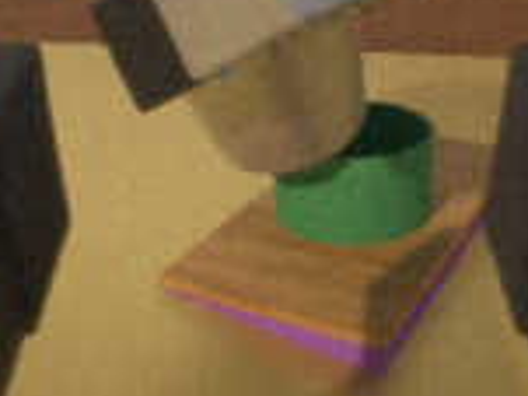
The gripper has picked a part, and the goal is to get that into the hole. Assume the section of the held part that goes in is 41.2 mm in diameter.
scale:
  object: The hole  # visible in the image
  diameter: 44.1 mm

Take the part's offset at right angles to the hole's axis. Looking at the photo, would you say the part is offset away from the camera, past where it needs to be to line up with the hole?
No
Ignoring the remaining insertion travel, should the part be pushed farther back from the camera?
Yes.
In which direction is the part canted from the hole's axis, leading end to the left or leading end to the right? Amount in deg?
Right, 13 deg
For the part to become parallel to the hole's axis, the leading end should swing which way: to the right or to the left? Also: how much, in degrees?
Left, 13 deg
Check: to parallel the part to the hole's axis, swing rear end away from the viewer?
Yes
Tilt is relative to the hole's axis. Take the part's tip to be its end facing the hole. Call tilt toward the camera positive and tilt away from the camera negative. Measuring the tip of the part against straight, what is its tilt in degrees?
-16°
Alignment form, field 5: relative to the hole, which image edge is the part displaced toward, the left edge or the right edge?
Left edge
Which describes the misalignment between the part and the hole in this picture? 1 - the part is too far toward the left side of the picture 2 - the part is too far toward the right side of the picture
1
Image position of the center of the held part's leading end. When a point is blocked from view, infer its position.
[290, 121]
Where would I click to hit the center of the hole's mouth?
[353, 127]
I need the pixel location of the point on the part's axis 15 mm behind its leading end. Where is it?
[275, 76]
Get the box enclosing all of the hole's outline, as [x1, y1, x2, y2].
[277, 102, 429, 158]
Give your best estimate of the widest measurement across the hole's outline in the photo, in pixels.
153 px
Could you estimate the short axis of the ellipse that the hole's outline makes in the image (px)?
56 px
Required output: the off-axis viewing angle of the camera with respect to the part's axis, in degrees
55 deg
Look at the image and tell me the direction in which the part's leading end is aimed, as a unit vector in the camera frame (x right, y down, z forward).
[0.28, 0.75, 0.59]
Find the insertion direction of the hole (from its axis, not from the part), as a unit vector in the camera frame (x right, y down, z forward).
[0.04, 0.92, 0.38]
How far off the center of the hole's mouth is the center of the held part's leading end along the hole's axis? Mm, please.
7.5 mm
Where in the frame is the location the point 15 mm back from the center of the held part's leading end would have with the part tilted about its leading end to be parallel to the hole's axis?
[288, 67]
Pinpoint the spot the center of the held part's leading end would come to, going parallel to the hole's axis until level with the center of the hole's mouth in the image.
[291, 147]
